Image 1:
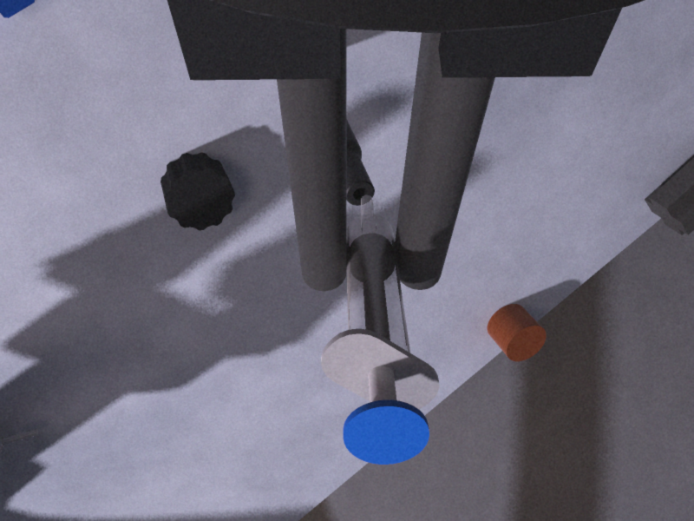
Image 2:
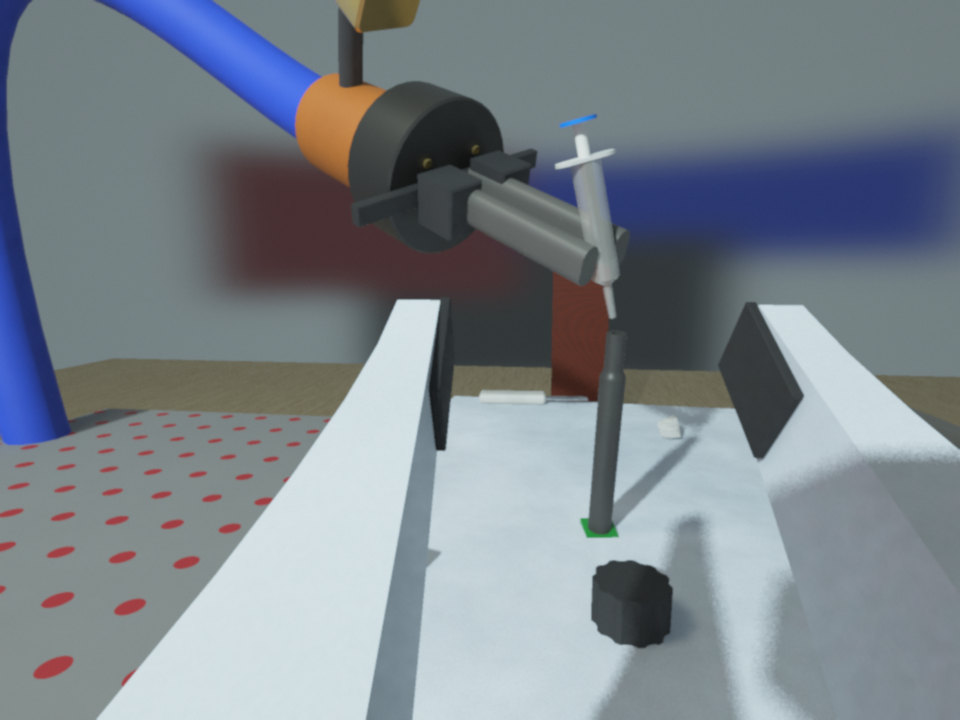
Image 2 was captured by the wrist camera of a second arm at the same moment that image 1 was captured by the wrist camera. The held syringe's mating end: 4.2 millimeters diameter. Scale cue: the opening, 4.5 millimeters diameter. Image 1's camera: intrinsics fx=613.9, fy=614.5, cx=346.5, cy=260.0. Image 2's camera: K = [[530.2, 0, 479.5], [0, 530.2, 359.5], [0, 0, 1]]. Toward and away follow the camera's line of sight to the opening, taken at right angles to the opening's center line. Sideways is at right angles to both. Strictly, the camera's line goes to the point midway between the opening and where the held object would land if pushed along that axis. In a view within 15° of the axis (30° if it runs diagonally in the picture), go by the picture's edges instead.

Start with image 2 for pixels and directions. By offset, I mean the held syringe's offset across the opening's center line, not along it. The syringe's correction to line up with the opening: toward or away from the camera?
Toward
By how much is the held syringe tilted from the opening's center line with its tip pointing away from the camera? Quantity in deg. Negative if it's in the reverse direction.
+6
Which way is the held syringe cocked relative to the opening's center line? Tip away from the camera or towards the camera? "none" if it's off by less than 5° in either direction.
Away
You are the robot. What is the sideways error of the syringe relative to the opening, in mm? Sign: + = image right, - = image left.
-2.4 mm
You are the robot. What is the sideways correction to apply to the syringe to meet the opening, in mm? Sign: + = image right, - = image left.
+2.4 mm
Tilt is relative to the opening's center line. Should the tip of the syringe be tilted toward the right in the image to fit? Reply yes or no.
no
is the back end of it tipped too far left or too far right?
left
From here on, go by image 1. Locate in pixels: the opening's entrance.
[360, 194]
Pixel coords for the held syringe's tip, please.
[366, 200]
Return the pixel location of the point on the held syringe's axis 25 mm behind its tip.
[370, 245]
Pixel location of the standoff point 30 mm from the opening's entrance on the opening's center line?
[388, 257]
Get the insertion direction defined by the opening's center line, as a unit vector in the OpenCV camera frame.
[-0.23, -0.65, 0.73]
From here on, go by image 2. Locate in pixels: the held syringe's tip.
[612, 316]
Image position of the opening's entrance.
[616, 333]
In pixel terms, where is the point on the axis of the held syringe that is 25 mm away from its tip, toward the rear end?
[603, 265]
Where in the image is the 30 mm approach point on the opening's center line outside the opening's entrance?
[622, 268]
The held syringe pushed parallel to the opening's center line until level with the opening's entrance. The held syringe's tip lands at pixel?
[611, 331]
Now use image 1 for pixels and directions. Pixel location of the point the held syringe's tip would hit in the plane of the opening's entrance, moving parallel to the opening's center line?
[360, 186]
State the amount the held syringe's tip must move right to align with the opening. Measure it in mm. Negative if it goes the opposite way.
-1.0
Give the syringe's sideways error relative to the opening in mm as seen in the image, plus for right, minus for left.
+1.0 mm
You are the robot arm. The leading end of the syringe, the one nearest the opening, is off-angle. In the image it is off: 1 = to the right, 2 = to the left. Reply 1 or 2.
1
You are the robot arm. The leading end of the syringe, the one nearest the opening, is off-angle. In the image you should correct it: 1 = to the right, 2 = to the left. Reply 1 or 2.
2
